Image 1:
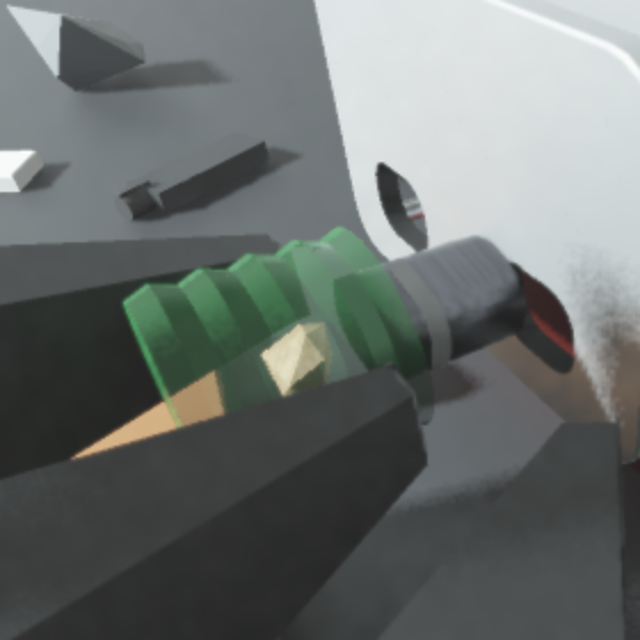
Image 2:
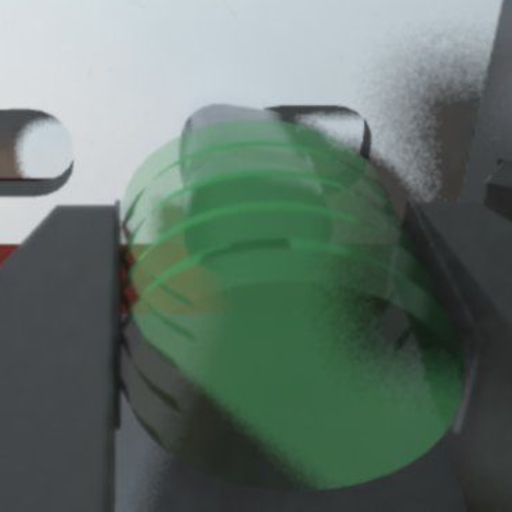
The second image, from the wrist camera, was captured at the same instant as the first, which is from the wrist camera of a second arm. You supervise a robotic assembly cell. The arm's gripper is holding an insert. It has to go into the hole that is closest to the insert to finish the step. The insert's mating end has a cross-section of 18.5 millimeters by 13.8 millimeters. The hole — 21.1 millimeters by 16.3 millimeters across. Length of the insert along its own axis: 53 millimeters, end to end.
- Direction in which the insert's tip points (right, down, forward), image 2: [0.07, -0.46, 0.88]
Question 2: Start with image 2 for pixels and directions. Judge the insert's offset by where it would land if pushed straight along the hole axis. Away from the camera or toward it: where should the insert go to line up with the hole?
Away from it
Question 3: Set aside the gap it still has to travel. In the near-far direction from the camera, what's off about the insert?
It's too near the camera.
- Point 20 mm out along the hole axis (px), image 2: (327, 225)
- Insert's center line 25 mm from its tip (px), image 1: (359, 334)
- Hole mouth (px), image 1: (535, 317)
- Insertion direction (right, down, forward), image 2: [0.05, -0.49, 0.87]
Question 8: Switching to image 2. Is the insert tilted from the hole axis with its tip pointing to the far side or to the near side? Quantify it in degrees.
Far side, 2°
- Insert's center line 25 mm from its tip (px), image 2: (258, 235)
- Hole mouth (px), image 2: (301, 151)
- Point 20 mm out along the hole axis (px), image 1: (427, 366)
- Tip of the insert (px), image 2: (239, 144)
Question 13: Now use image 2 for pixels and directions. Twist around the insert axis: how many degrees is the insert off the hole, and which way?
10°, clockwise
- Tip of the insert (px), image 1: (496, 283)
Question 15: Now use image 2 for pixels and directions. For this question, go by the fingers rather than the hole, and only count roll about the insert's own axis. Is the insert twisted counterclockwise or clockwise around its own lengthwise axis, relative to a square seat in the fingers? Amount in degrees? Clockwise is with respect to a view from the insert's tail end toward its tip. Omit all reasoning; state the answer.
Clockwise, 10°
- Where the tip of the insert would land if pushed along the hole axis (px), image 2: (238, 141)
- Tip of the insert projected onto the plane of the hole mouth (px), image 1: (501, 281)
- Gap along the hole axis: 0.9 mm
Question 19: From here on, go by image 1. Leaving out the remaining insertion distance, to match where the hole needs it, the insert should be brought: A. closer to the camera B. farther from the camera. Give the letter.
A
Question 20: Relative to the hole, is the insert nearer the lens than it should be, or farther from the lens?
Farther
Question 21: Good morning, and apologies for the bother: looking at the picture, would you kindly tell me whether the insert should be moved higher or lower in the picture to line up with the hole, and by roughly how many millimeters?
Lower, by 7.8 mm
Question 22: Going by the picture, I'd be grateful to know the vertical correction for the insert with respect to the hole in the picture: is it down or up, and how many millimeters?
Down, 7.8 mm
